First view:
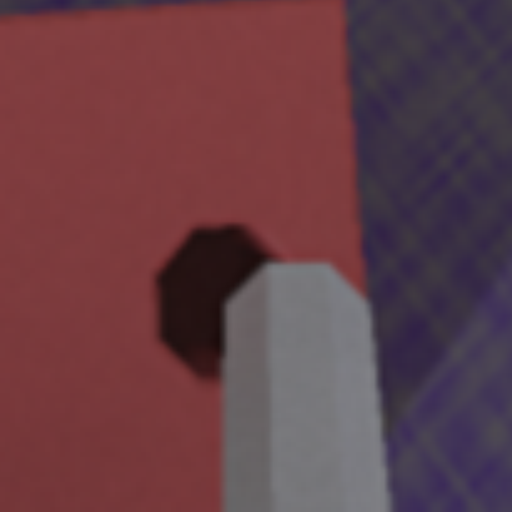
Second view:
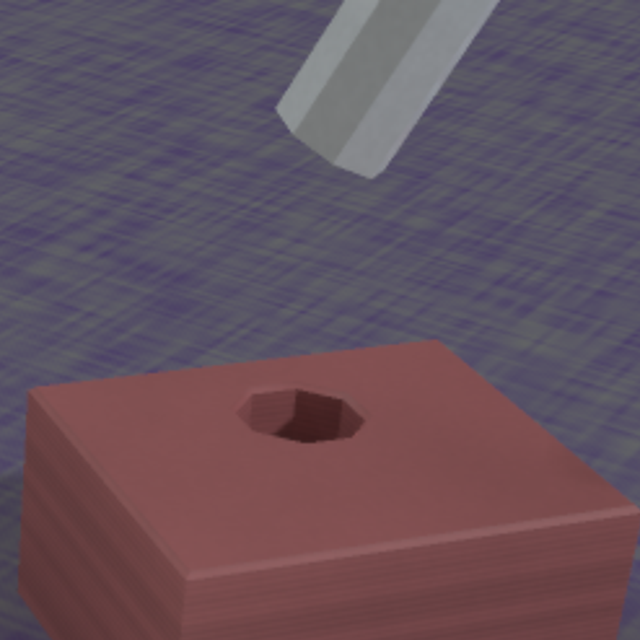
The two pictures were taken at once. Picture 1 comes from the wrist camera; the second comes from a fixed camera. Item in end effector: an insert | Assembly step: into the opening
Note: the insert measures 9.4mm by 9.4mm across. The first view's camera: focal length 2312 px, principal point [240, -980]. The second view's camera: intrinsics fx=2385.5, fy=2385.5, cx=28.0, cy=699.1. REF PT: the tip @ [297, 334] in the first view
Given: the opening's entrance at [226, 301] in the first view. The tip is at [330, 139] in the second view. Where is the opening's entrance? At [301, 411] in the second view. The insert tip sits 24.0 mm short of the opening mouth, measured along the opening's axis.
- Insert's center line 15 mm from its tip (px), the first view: [303, 478]
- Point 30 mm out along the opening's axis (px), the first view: [319, 352]
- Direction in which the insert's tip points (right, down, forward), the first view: [0.00, 0.00, 1.00]
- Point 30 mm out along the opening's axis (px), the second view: [342, 64]
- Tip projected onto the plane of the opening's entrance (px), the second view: [297, 412]
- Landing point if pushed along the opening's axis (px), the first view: [225, 296]
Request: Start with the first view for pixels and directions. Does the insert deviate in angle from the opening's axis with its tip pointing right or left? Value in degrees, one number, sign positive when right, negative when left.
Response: 11
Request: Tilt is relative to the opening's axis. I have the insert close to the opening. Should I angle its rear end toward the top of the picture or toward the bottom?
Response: Top
